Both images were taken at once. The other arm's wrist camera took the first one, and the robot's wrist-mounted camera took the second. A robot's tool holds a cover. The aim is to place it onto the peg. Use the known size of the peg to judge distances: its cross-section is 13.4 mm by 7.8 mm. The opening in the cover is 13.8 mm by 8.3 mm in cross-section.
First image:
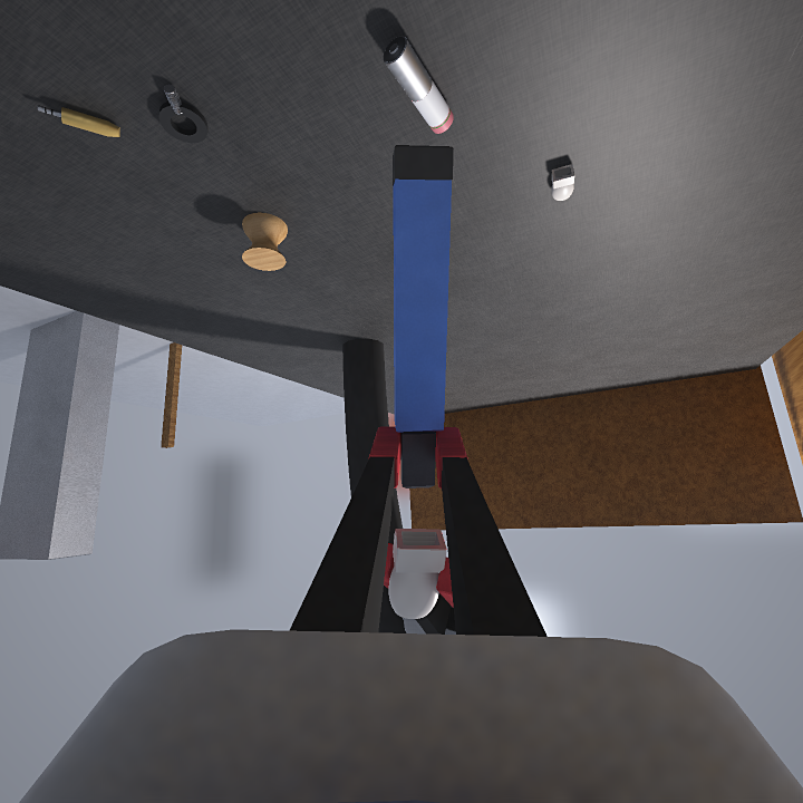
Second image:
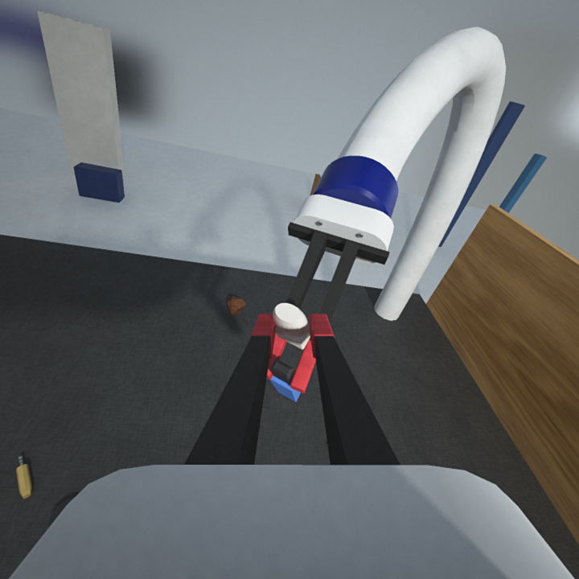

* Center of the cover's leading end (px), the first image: (420, 538)
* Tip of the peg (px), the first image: (417, 485)
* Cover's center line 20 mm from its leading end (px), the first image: (415, 582)
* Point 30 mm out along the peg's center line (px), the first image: (416, 546)
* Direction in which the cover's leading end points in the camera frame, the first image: [0.09, -0.96, -0.27]
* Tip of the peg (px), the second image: (281, 368)
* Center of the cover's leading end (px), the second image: (295, 334)
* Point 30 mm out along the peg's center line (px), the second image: (277, 357)
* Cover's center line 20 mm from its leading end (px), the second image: (290, 321)
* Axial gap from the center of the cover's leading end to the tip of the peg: 10.9 mm
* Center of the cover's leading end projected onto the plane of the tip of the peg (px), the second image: (295, 338)
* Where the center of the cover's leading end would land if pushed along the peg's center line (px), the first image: (420, 513)
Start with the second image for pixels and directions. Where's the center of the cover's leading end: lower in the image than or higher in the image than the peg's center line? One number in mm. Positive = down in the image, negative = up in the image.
-18.4
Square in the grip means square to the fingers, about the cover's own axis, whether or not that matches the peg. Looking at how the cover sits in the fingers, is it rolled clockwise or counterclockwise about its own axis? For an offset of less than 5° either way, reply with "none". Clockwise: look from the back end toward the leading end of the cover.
Clockwise
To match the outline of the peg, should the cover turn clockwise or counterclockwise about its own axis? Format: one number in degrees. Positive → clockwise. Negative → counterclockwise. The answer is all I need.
-1
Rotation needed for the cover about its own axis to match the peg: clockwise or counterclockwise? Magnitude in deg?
1° counterclockwise
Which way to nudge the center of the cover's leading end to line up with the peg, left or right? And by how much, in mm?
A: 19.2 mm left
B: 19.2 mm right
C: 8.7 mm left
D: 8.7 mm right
C
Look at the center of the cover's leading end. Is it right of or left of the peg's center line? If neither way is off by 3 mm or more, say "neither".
Right
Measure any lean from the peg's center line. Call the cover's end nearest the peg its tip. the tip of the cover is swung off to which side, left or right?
right
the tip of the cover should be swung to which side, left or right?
left
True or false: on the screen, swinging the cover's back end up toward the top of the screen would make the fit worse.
True
